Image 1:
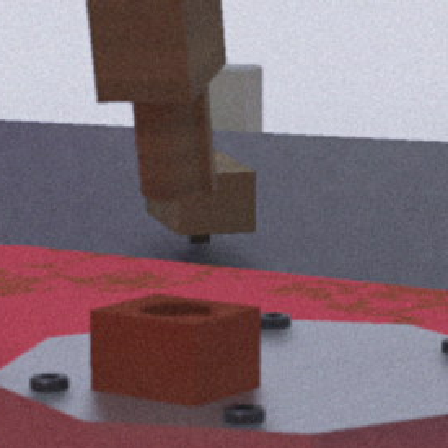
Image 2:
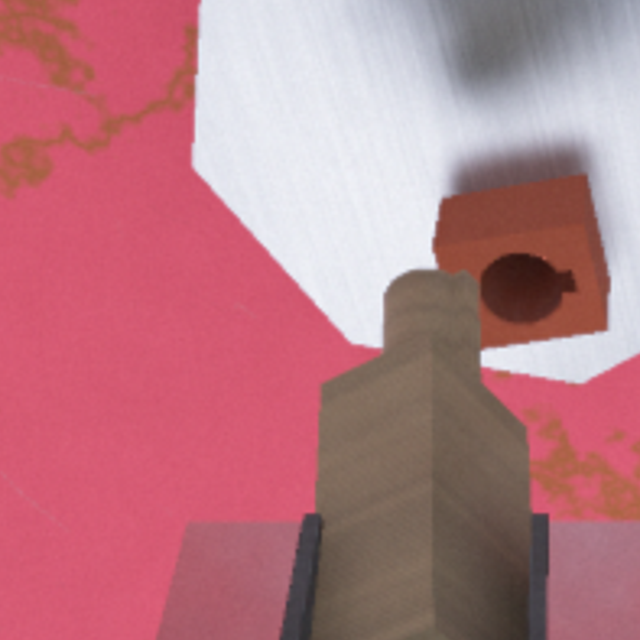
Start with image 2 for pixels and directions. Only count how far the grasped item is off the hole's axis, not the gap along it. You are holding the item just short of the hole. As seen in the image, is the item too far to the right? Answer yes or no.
No
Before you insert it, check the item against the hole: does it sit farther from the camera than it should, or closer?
Closer
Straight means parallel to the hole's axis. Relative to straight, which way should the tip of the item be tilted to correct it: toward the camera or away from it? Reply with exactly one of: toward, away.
away
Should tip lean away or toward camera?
away
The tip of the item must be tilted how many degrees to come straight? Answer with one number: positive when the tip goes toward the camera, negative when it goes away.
-10°
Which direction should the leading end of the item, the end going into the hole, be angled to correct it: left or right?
right
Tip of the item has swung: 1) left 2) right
1
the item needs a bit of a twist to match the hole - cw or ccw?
cw
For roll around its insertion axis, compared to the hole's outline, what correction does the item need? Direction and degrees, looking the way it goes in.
Clockwise 20°
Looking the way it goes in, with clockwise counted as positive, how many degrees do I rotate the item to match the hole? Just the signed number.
+20
